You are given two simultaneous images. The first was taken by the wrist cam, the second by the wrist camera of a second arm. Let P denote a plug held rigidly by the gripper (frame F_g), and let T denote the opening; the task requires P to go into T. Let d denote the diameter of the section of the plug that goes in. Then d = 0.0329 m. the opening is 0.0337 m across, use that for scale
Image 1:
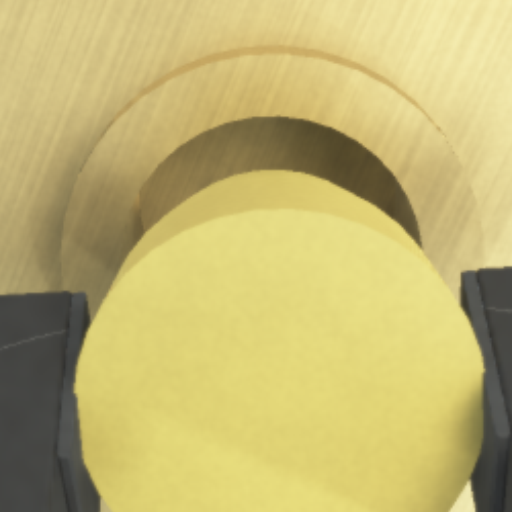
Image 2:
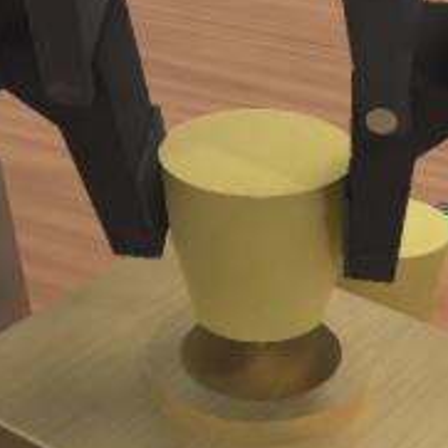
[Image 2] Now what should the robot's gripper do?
It's lined up and straight, so slide it straight in.
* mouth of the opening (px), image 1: [270, 264]
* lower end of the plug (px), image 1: [272, 297]
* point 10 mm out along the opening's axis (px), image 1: [272, 292]
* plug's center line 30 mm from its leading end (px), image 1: [278, 406]
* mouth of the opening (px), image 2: [260, 350]
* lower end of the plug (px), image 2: [259, 302]
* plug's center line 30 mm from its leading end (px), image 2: [257, 152]
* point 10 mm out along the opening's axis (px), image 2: [260, 308]
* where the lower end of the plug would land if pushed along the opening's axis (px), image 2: [260, 351]
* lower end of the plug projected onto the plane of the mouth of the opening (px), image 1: [270, 266]
